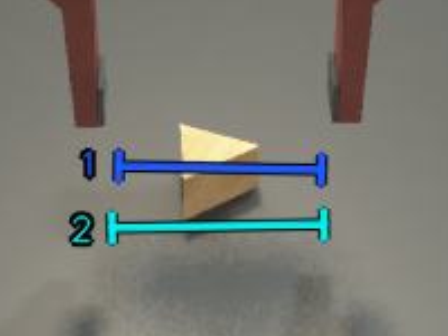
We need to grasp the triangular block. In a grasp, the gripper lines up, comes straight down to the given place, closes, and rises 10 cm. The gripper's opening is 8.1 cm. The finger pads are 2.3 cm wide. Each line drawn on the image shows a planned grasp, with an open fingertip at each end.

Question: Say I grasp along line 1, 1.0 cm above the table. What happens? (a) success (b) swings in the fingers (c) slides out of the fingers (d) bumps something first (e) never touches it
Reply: a
